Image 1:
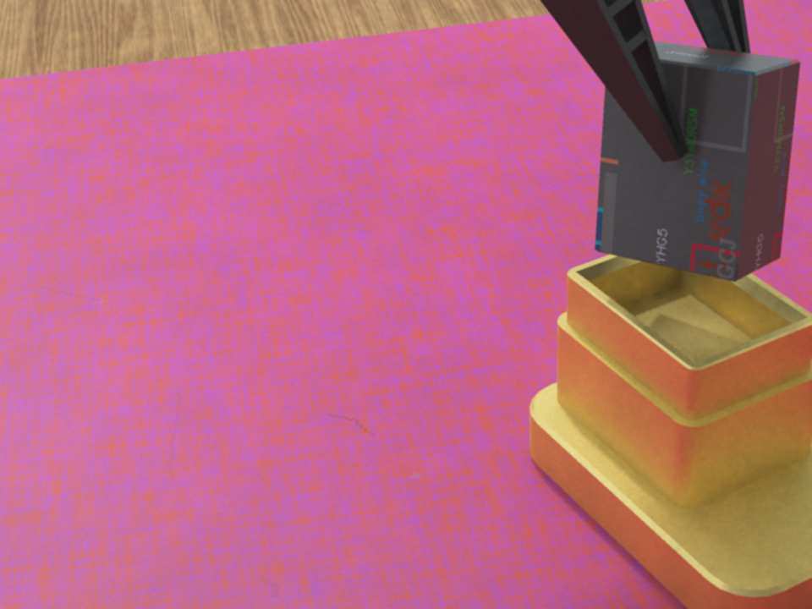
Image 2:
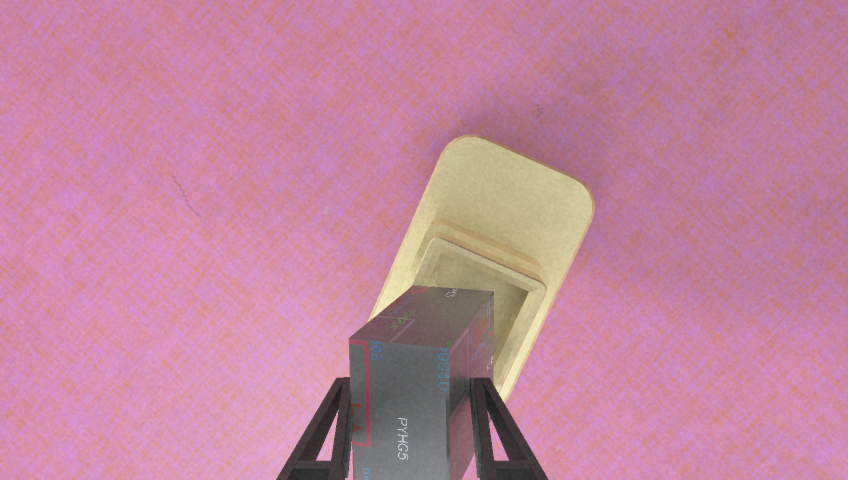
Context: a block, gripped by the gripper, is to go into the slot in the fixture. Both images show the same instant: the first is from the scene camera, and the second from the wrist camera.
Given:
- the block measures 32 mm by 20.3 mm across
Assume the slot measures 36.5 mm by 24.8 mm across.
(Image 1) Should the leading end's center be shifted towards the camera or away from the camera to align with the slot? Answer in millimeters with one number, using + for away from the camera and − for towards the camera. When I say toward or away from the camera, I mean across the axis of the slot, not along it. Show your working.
Image 1: leading end at (686, 256), slot at (688, 293)
Image 2: leading end at (453, 349), slot at (456, 336)
Let g be the gap along the axis, d the offset away from image 1's camera, and s the offset to the right in image 1
s ≈ -0.8 mm
In image 1 it looks 7.8 mm out along the axis: 0.84 g + 0.54 d = 7.8
In image 2 it looks -0.5 mm across the axis (right is positive): -0.88 d - 0.47 s = -0.5
Solving: g = 8.6 mm, d = 1.0 mm
=> -1.0
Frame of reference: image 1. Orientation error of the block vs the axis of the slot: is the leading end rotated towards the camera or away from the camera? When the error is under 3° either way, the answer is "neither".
towards
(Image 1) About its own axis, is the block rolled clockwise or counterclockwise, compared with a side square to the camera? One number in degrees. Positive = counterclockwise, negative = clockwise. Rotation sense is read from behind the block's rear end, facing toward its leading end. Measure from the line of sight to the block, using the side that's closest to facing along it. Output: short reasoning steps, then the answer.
Across its leading end, its midline runs from (621, 242) to (756, 270)
Square to the camera, that would run from (611, 250) to (763, 261)
So it's rolled about 26° clockwise
=> -26
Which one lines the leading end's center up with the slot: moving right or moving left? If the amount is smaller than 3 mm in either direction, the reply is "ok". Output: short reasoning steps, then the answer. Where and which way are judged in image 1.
Leading end at (686, 256), slot at (688, 293)
Gap along the axis ≈ 8.6 mm
Pushed straight in, it lands at (684, 291)
Its miss has a component of 3.9 px left
Scale that way ≈ 4.87 px/mm
Offset = 3.9 / 4.87 = 0.8 mm
=> ok
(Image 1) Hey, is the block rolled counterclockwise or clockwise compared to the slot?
counterclockwise
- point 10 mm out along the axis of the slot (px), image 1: (691, 253)
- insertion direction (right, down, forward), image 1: [0.05, 0.83, 0.55]
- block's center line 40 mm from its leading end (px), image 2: (400, 419)
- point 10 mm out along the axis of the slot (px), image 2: (456, 346)
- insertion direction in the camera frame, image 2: [0.06, -0.11, 0.99]
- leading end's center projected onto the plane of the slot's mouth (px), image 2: (454, 341)
